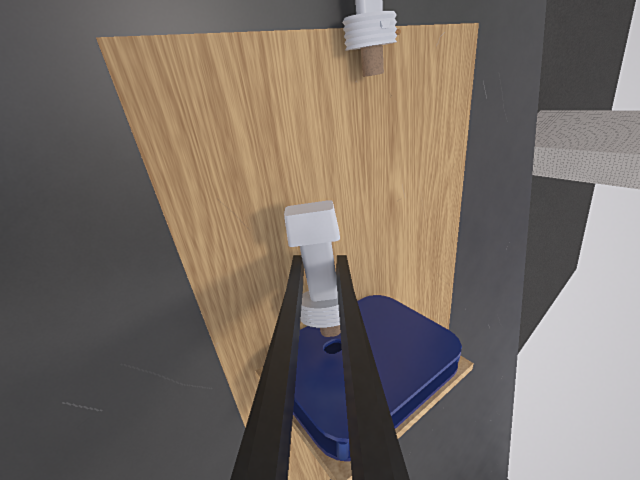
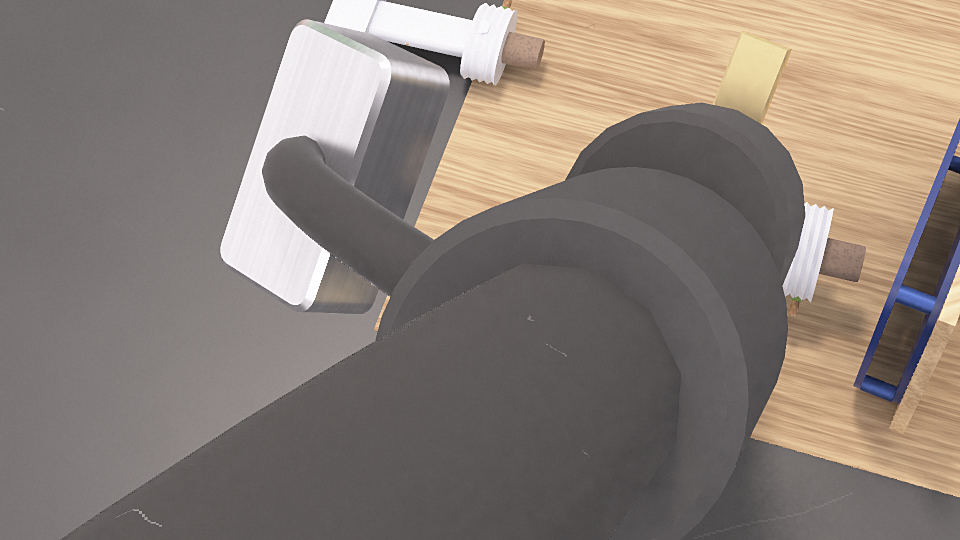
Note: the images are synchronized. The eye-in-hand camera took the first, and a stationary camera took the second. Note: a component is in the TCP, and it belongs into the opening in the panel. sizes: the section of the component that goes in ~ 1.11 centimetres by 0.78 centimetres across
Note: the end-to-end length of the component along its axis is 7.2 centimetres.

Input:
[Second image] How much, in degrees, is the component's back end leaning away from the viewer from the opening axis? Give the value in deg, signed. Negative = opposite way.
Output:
-5
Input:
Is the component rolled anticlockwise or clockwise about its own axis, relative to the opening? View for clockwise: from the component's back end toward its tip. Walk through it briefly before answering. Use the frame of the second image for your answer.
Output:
Across its tip, its midline runs from [857, 281] to [866, 247]
Matched to the opening, that would run from [858, 279] to [864, 249]
So it's rolled about 38° clockwise
Answer: Clockwise
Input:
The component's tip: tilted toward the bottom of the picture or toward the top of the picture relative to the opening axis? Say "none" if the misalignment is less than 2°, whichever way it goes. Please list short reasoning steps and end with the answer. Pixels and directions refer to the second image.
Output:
Tip at [861, 264]
10 mm back along its center line: [828, 256]
If it were straight, that would be at [829, 252]
The difference has a component of 4.7 px toward the bottom of the picture
At about 3.38 px/mm, that's 4.7 / 3.38 = 1.4 mm
Its back end leans asin(1.4 / 10) = 8° that way, so its tip points toward the top of the picture
Answer: Up
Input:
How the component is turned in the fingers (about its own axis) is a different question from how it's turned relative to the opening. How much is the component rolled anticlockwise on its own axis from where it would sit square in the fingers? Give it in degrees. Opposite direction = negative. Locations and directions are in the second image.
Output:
+1
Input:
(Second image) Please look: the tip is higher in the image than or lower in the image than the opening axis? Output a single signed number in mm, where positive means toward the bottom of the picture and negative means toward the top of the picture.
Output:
+1.6
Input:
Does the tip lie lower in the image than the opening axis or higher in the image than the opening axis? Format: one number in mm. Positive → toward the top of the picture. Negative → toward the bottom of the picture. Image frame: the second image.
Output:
-1.6
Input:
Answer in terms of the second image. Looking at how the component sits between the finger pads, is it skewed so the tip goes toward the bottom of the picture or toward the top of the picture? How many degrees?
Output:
Up, 9°
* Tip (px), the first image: [331, 331]
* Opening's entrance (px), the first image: [334, 346]
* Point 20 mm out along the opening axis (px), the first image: [334, 315]
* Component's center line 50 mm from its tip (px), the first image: [316, 251]
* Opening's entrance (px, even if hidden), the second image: [898, 272]
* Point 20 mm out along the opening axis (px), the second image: [833, 248]
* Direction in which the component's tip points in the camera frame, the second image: [0.96, 0.23, -0.15]
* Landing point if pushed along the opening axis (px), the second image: [896, 277]
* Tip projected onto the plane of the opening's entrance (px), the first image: [331, 346]
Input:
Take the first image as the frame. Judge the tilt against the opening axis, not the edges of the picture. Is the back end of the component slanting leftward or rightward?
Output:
It slants leftward.
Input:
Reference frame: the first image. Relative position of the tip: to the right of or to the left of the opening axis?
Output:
Left
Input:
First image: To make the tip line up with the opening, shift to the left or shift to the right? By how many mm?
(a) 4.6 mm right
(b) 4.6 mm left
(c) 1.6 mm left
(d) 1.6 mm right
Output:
d
